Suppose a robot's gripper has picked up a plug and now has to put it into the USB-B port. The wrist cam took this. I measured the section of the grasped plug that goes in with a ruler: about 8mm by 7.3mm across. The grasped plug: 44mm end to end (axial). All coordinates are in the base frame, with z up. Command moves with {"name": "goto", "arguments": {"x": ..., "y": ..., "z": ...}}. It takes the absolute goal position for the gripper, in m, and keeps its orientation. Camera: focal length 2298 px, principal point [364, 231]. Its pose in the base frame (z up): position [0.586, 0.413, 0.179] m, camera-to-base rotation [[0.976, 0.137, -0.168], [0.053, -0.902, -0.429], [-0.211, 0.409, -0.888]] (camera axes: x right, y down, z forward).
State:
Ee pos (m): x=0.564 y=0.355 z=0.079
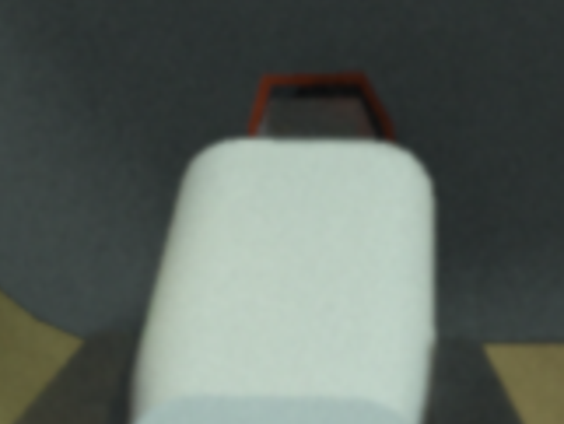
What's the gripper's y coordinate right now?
0.355 m
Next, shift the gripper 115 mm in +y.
{"name": "goto", "arguments": {"x": 0.564, "y": 0.470, "z": 0.079}}
